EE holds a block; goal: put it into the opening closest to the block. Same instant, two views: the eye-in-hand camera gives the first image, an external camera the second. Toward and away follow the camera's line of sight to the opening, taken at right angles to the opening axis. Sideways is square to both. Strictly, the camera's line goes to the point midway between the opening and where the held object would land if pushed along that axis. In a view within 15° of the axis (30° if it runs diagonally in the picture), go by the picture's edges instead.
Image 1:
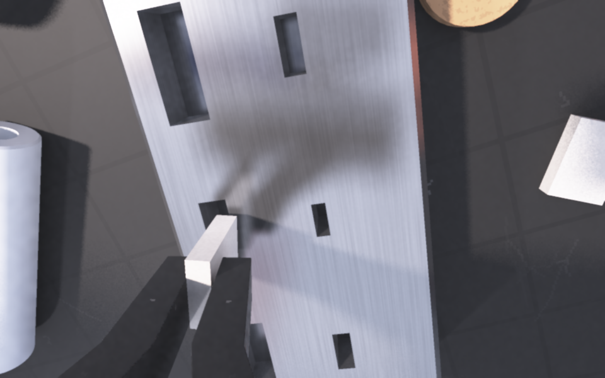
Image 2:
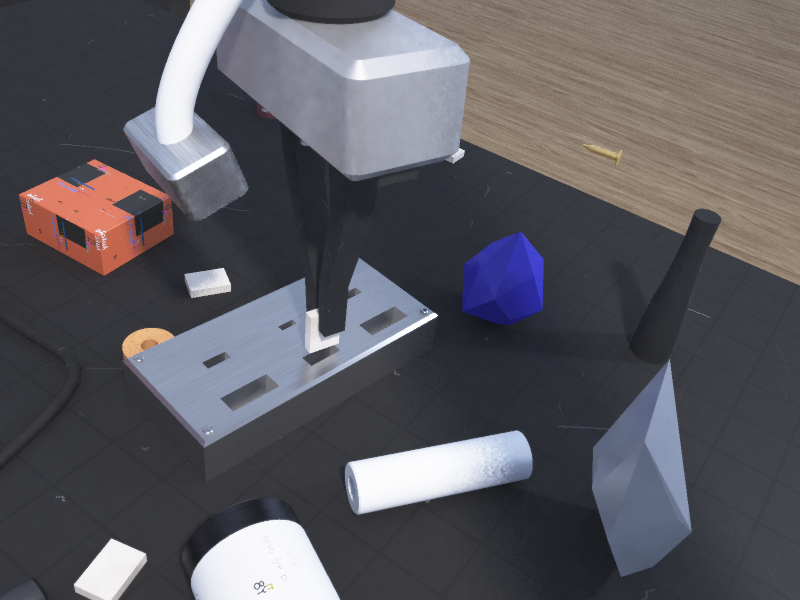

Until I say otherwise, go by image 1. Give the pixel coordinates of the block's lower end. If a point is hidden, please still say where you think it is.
(227, 244)

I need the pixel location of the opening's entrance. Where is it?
(220, 233)

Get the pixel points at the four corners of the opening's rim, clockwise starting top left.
(198, 203), (225, 199), (241, 262), (215, 265)

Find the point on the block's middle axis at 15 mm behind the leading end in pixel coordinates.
(210, 275)

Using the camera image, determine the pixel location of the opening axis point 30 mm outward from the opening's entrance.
(178, 305)

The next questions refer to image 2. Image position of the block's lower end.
(321, 345)

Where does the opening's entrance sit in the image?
(321, 353)

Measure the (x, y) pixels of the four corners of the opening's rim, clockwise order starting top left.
(302, 357), (330, 342), (340, 350), (311, 365)

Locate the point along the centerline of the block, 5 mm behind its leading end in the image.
(322, 337)

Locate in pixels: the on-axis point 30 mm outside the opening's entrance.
(325, 306)

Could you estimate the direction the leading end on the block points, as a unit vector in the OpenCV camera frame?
[-0.10, 0.76, 0.64]

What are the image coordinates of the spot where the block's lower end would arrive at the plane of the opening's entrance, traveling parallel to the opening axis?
(321, 349)

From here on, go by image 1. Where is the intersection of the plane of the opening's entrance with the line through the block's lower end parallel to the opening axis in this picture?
(230, 239)

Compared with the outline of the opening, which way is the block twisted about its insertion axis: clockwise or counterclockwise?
It's twisted clockwise.

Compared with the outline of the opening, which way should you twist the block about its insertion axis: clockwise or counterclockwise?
Twist it counterclockwise.

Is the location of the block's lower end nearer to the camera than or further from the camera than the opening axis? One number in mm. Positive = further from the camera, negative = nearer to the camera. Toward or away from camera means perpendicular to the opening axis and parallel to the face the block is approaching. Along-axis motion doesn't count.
+0.2
